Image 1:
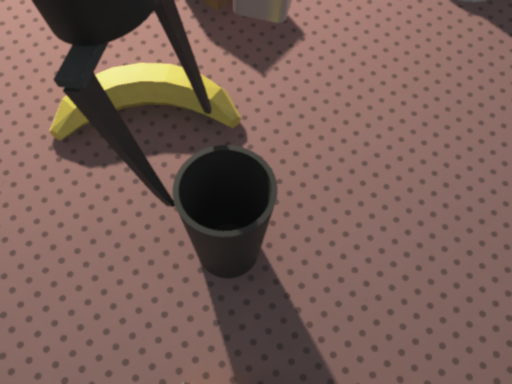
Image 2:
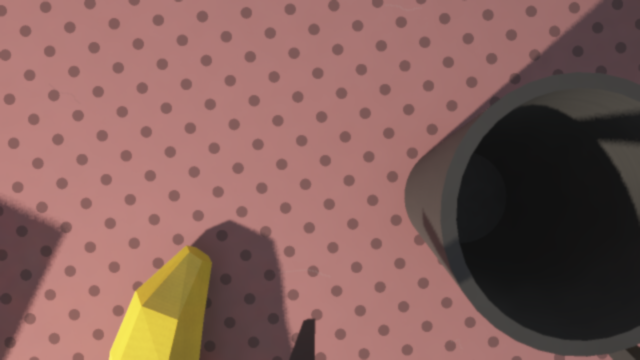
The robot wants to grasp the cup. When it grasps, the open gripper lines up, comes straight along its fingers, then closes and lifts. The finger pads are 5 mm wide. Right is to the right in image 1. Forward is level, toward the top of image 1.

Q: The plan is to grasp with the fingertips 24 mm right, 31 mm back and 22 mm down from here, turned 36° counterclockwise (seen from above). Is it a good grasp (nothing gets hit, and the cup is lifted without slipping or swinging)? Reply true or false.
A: true
